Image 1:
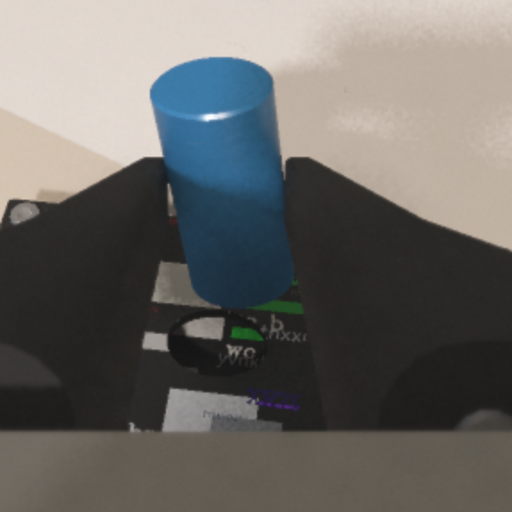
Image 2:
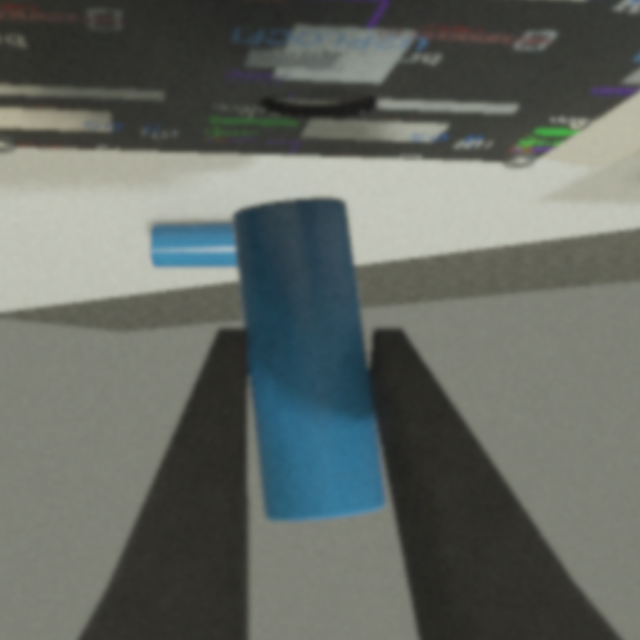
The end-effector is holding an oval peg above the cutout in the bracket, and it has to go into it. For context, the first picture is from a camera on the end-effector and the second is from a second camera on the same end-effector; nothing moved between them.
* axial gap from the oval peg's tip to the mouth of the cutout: 17.3 mm
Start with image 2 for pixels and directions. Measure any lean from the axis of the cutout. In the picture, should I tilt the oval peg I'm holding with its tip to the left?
No
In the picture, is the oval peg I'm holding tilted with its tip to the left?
Yes
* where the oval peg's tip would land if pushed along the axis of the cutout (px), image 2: x=287, y=112
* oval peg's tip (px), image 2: x=288, y=206
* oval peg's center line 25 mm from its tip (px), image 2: x=306, y=349
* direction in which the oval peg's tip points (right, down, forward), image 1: [0.11, 0.73, 0.68]
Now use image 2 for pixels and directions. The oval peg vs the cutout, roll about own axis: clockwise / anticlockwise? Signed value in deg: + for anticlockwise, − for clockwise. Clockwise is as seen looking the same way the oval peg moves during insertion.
7
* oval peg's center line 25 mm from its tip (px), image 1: x=228, y=195
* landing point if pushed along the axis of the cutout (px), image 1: x=242, y=325
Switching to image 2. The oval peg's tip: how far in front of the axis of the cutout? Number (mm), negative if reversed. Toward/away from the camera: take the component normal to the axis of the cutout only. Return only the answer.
-3.6
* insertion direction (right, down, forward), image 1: [0.01, 0.70, 0.71]
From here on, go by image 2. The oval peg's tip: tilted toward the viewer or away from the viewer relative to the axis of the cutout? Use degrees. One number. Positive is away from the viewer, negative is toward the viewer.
-3
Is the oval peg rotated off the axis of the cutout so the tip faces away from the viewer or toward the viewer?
toward
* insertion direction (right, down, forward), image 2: [-0.01, -0.98, 0.19]
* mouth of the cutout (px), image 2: x=318, y=104
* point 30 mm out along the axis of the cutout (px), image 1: x=214, y=257
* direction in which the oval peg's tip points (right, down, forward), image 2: [-0.11, -0.98, 0.15]
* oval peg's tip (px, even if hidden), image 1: x=242, y=278
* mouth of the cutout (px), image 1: x=216, y=342
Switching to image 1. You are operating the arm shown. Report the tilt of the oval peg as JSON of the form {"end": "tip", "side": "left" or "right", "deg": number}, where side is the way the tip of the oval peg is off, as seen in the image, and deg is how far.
{"end": "tip", "side": "right", "deg": 6}
